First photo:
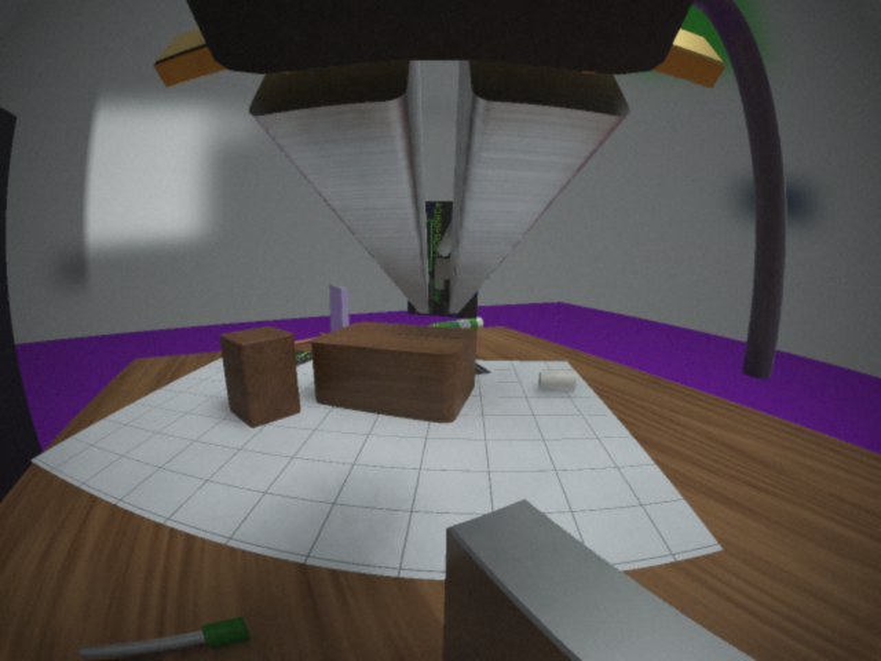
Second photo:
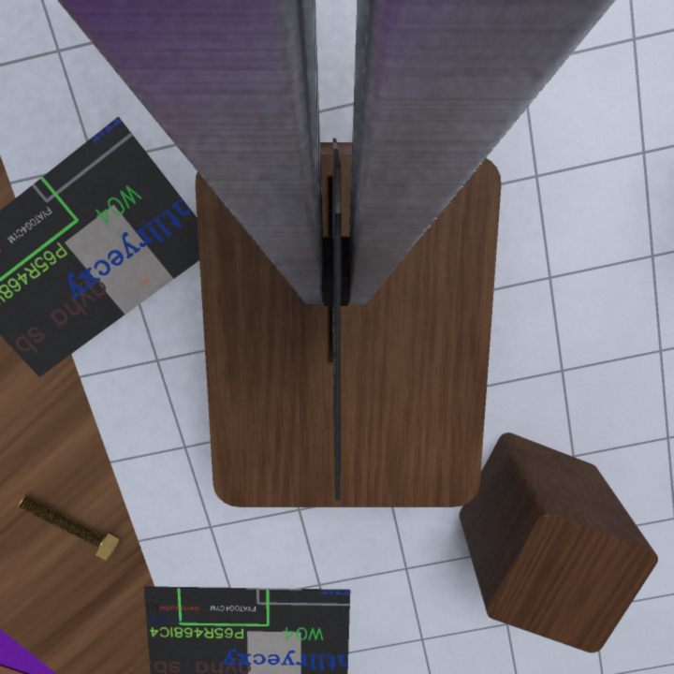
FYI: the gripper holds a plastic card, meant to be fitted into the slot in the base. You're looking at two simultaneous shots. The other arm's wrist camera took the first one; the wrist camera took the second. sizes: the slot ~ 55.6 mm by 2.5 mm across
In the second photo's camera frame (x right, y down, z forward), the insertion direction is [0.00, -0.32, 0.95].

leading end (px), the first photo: (441, 316)
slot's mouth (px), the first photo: (426, 335)
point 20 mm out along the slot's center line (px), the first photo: (426, 310)
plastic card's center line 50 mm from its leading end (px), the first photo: (443, 249)
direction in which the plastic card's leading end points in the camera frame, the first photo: [-0.02, 0.98, 0.22]
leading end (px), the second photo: (334, 243)
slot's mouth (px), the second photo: (332, 274)
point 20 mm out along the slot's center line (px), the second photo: (332, 292)
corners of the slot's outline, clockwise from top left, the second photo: (328, 177), (337, 177), (336, 363), (328, 363)
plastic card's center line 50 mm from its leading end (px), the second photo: (336, 289)
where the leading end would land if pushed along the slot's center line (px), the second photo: (334, 232)
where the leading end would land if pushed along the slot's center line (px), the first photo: (441, 337)
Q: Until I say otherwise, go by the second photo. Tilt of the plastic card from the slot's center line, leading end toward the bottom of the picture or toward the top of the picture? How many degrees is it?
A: down, 1°
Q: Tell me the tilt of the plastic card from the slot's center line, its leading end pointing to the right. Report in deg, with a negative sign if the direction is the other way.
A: 0
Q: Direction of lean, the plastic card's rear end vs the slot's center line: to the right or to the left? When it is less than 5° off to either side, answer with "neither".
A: neither
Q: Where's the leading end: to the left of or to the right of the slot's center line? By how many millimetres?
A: right, 0.6 mm
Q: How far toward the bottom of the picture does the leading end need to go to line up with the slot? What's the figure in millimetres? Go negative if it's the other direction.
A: 12.3
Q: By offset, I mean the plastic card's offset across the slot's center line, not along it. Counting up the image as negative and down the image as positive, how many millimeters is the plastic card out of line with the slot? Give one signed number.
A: -12.3 mm
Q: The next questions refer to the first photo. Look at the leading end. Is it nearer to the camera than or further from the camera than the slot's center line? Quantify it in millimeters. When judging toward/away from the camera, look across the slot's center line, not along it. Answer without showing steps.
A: nearer, 4.1 mm
